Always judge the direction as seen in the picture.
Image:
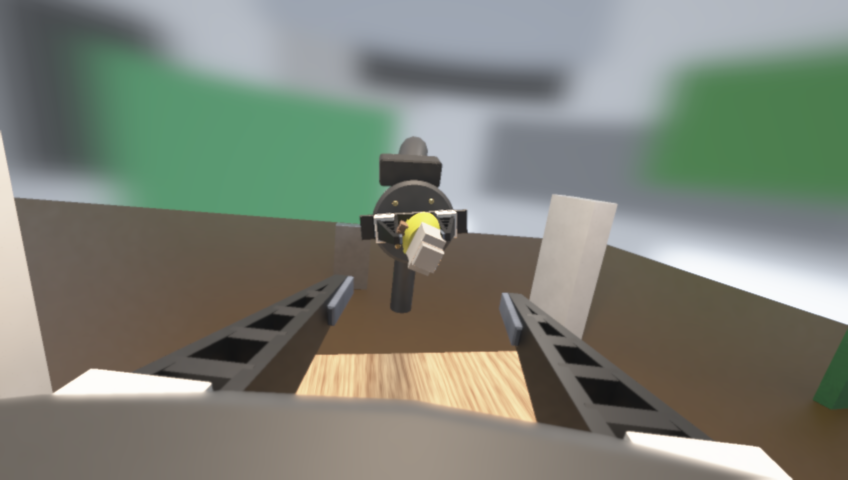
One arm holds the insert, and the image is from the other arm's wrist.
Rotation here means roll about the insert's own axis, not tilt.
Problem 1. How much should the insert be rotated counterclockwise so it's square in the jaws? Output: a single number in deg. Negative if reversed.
28.1
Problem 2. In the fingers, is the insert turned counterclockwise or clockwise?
clockwise
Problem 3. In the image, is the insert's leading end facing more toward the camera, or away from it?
toward
